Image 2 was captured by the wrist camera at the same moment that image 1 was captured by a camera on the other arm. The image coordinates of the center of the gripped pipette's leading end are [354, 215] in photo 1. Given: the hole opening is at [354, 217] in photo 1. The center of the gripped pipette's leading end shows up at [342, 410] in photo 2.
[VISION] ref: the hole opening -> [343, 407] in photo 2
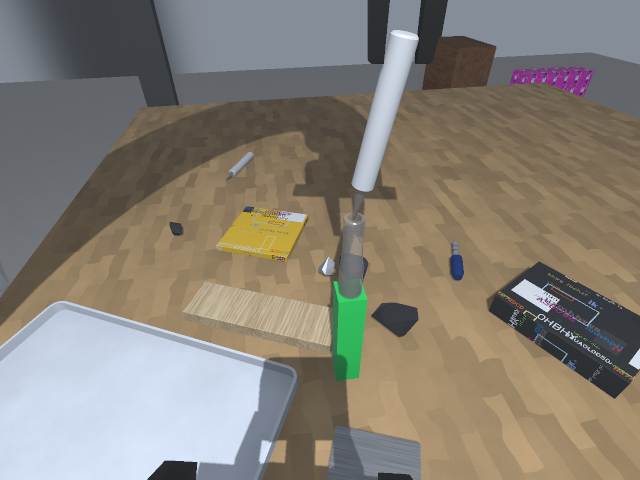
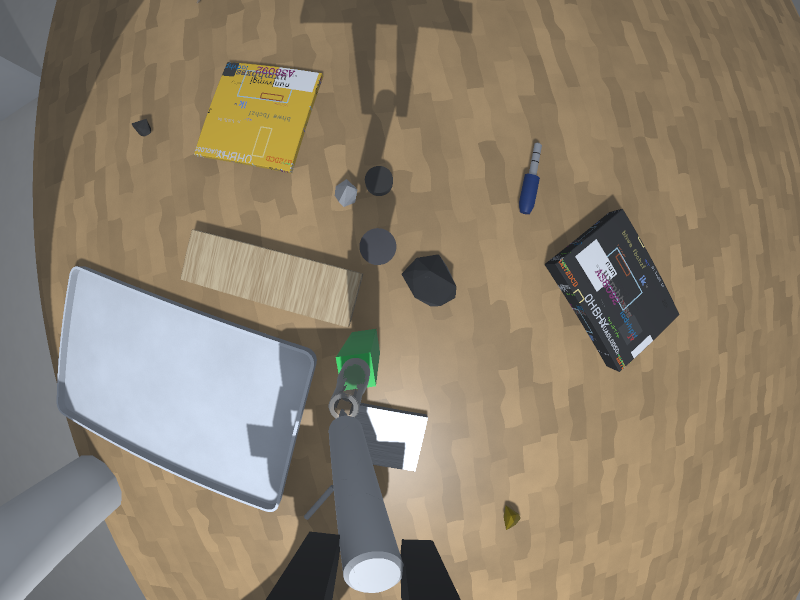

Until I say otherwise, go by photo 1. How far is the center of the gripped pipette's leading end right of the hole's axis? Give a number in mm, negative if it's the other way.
-0.3

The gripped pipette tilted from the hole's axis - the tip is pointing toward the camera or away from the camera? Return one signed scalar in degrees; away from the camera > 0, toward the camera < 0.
1

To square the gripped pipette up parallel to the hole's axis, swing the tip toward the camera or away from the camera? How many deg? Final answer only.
toward, 1°

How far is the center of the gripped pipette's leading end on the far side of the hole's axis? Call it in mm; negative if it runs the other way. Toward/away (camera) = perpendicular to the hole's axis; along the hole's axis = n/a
-0.7

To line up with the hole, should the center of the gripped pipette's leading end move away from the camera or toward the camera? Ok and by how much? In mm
away, 0.7 mm
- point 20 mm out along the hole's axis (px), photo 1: [356, 187]
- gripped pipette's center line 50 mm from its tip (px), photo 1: [377, 133]
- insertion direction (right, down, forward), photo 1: [0.01, 0.80, 0.61]
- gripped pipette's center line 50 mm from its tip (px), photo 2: [353, 472]
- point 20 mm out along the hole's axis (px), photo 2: [337, 425]
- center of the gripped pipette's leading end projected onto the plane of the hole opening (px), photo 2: [342, 409]
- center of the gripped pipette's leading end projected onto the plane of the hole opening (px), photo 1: [353, 218]

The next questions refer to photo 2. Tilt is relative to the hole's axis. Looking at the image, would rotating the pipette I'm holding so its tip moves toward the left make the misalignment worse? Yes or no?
Yes
